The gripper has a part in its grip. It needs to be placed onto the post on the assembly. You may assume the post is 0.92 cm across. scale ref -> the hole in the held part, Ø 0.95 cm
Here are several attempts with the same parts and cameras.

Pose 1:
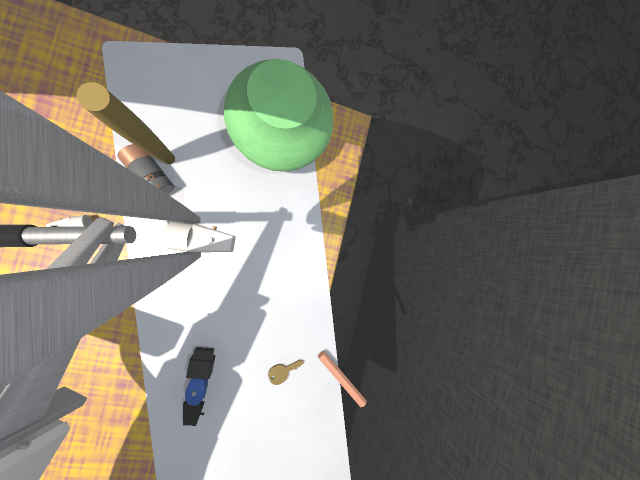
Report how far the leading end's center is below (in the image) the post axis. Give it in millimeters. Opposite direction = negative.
0

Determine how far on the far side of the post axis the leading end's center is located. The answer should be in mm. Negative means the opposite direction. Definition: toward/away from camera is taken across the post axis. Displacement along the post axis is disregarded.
4
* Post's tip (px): [130, 234]
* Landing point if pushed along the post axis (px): [134, 235]
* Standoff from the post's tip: 20 mm

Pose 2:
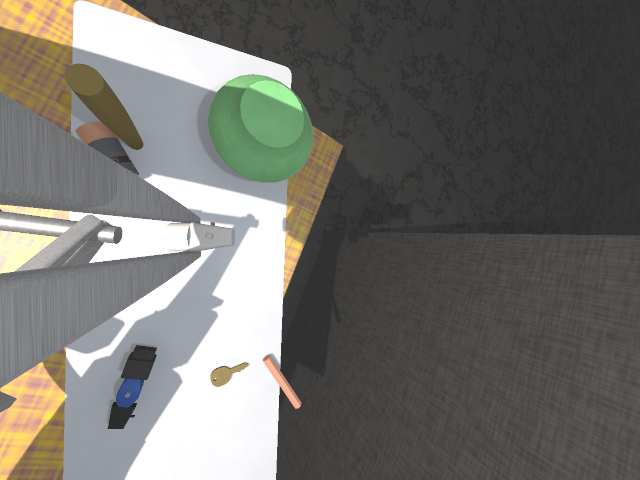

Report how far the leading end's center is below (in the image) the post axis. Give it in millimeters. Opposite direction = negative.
-2

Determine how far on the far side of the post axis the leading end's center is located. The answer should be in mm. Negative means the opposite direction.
-3
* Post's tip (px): [118, 235]
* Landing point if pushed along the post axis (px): [116, 230]
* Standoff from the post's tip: 26 mm

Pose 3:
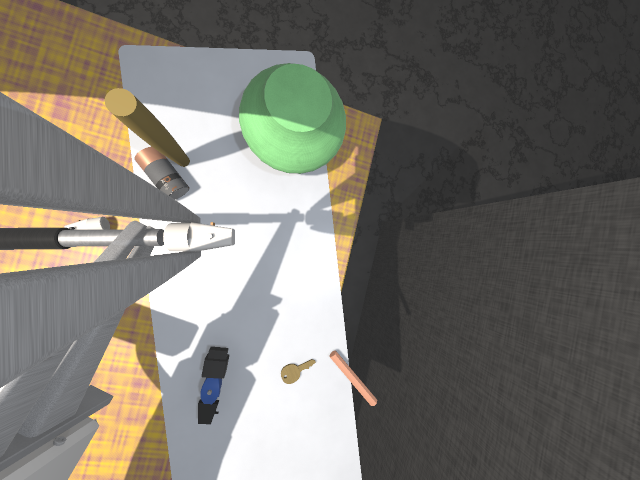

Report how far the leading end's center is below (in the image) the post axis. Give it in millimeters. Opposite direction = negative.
0

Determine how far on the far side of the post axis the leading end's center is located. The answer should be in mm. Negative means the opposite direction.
0
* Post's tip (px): [161, 237]
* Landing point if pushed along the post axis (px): [161, 237]
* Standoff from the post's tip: 5 mm

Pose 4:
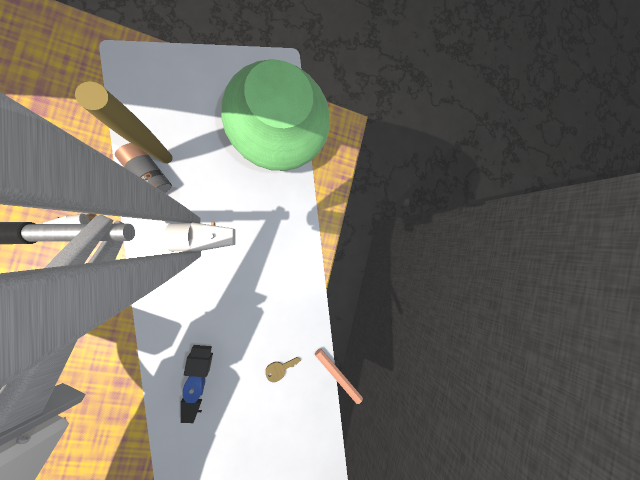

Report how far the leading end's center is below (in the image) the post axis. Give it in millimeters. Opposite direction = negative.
3

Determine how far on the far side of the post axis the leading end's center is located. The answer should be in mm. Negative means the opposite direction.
1
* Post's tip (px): [129, 232]
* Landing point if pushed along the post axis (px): [130, 237]
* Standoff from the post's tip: 22 mm

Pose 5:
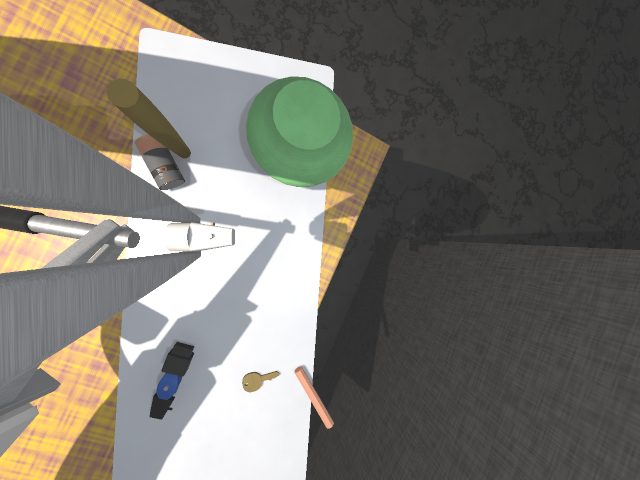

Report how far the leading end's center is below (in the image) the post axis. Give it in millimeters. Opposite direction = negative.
-5

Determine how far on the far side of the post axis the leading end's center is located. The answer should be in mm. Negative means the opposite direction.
1
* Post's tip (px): [133, 239]
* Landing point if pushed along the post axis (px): [137, 231]
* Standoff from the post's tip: 18 mm

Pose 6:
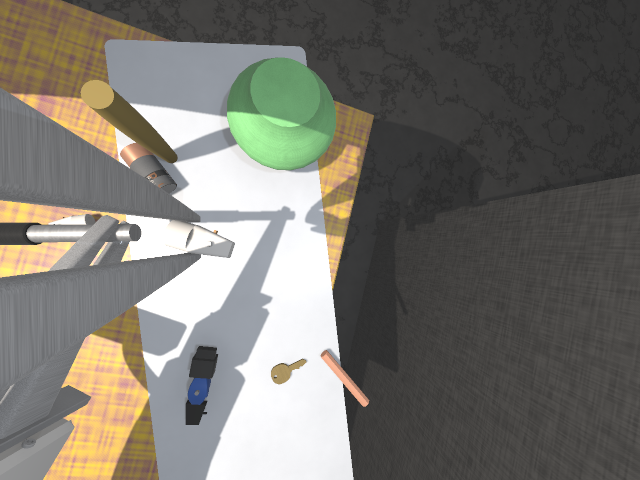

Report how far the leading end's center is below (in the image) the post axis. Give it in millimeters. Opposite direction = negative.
0

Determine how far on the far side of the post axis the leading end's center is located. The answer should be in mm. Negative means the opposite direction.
4
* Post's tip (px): [135, 232]
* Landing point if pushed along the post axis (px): [140, 232]
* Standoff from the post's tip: 17 mm

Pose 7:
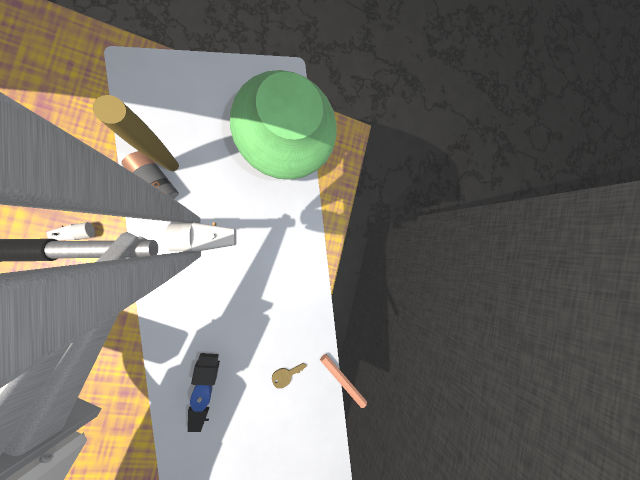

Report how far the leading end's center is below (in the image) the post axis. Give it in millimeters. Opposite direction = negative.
-6

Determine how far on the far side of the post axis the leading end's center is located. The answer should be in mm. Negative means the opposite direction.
0
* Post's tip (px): [153, 248]
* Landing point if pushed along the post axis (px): [153, 237]
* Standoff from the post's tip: 10 mm
